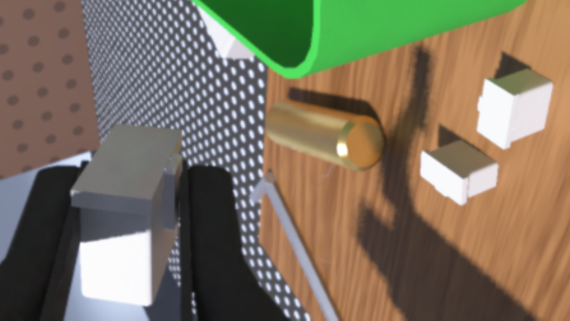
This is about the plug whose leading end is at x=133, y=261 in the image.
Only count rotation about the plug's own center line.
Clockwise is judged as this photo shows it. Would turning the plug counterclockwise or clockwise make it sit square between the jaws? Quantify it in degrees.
counterclockwise, 12 degrees
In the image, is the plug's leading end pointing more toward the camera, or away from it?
away
